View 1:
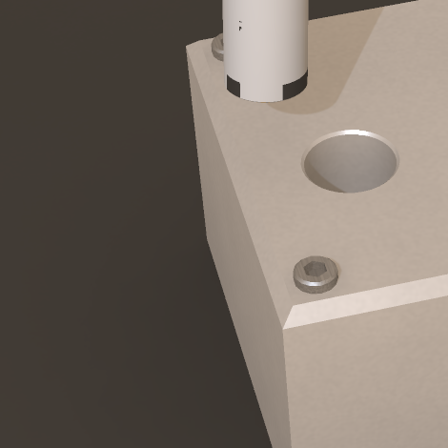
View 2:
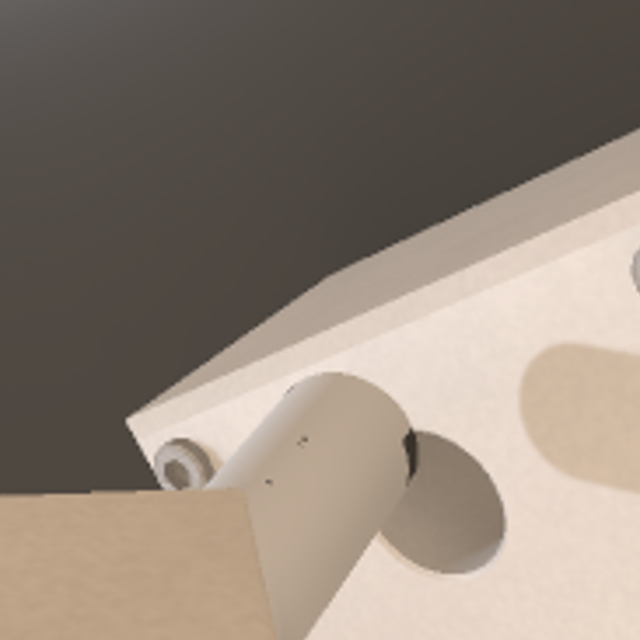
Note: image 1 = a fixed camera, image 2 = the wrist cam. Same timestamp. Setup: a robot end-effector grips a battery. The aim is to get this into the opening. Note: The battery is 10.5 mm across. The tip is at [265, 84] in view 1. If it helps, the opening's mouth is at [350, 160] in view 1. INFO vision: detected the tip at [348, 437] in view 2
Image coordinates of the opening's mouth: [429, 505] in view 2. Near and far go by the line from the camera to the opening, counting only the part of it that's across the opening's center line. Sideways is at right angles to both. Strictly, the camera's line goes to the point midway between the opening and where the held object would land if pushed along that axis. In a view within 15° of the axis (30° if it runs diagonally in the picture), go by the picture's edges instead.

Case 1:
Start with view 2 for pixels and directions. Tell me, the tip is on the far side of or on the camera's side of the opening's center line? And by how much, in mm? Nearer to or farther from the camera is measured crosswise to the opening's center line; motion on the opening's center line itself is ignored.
7.6 mm to the camera's side
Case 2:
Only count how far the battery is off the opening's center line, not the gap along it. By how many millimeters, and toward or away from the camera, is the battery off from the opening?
7.6 mm toward the camera.
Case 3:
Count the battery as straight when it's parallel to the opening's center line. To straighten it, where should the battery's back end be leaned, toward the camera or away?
It should be leaned away from the camera.
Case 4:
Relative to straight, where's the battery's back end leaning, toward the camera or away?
It's leaning toward the camera.
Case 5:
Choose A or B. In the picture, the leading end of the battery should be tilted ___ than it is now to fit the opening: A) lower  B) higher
A
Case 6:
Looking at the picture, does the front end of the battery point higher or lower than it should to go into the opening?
higher
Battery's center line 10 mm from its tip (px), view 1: [265, 12]
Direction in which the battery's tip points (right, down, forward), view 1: [0.00, 0.82, 0.58]
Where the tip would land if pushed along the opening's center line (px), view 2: [417, 378]
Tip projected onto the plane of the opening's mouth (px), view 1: [270, 150]
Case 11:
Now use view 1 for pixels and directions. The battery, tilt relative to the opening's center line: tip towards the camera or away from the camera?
Towards
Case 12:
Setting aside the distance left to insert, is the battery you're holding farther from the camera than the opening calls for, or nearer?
Farther
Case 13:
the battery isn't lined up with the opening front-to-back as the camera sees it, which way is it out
back, away from the camera
